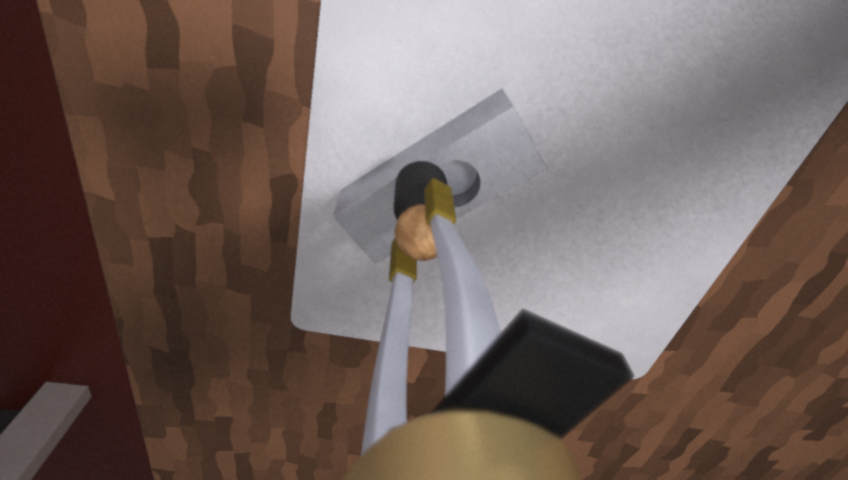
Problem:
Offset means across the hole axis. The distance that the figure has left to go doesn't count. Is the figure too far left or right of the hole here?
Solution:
left
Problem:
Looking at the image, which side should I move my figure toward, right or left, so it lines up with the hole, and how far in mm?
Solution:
Right, 17.0 mm
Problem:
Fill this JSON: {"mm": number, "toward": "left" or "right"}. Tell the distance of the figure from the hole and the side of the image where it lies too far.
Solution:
{"mm": 17.0, "toward": "left"}
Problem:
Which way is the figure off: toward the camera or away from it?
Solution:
Toward the camera, 4.6 mm.
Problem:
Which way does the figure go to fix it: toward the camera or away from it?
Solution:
Away from the camera, 4.6 mm.
